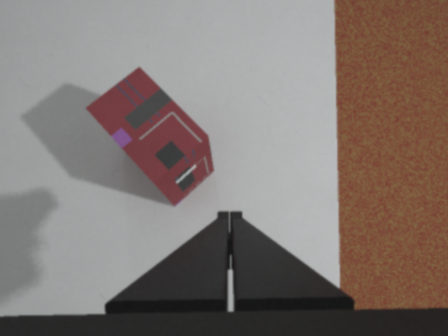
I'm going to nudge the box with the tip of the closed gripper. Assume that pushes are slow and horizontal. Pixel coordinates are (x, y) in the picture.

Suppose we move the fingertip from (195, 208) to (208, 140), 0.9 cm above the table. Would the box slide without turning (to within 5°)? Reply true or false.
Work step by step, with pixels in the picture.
In the picture, it goes mostly up.
The center of mass is at (159, 143). Projected to the push's height, it's at (166, 157).
The push's line passes right of the center of mass.
Pushing up, right of the center of mass, turns it counterclockwise.
Answer: false
